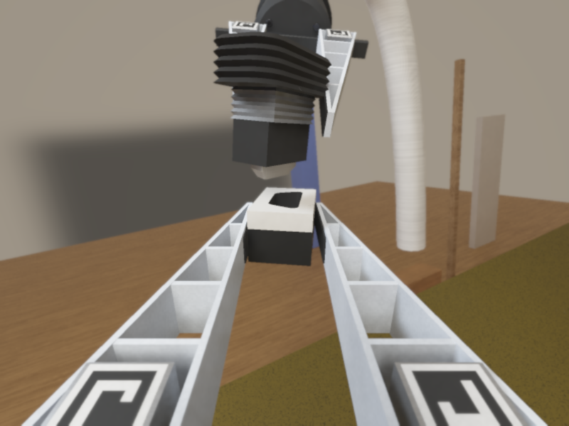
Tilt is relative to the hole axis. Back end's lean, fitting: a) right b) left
a
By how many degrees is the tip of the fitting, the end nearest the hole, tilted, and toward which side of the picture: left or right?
4° to the left
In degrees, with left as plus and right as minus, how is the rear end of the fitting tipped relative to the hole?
-4°
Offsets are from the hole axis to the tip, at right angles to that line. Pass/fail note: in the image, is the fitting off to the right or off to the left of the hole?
Off to the left
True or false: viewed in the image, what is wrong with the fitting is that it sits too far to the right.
False
